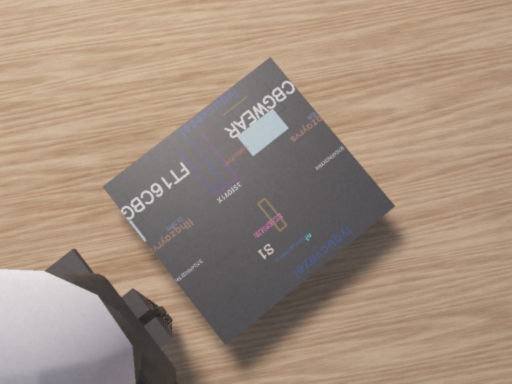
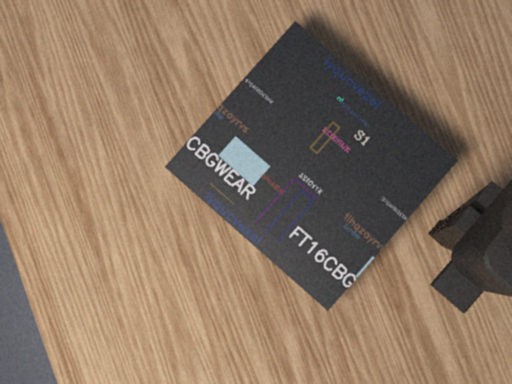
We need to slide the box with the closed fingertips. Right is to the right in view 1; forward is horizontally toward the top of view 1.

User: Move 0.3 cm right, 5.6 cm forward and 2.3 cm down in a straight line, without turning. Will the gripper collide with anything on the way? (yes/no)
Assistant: yes
